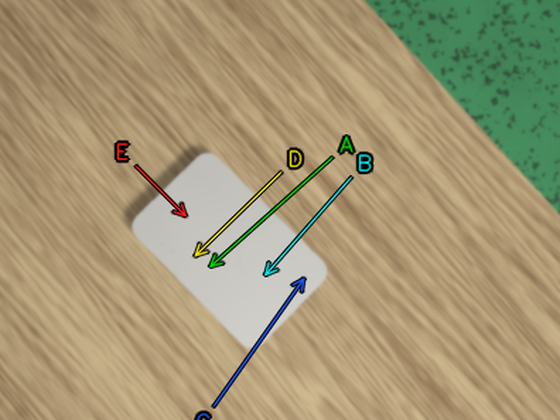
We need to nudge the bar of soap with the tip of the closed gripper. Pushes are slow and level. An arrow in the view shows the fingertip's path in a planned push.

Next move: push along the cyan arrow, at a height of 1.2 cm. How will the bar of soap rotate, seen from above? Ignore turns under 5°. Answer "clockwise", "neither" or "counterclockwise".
clockwise
